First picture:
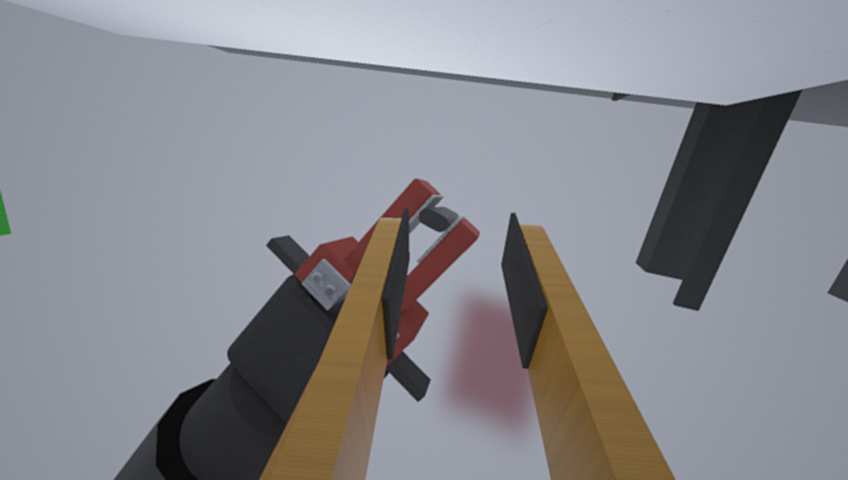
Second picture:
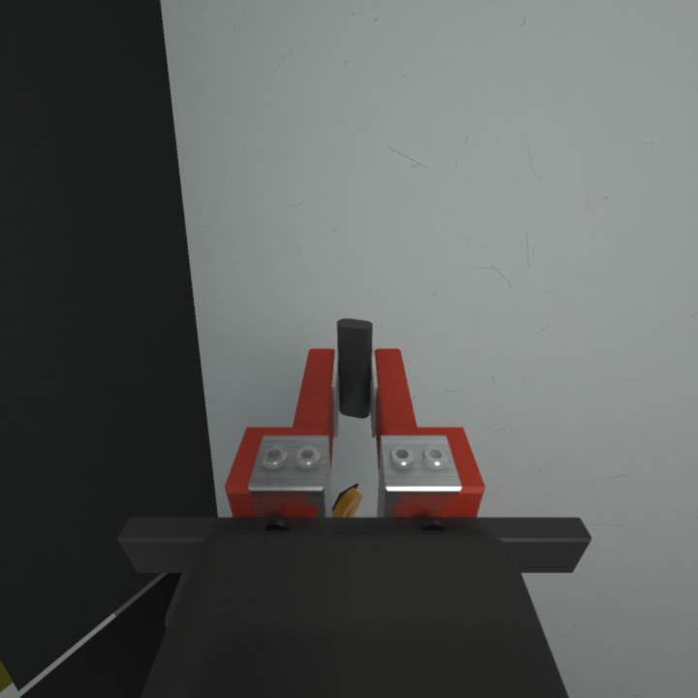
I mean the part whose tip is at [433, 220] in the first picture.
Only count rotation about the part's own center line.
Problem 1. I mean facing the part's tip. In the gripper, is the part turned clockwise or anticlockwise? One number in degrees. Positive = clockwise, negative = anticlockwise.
-16.7
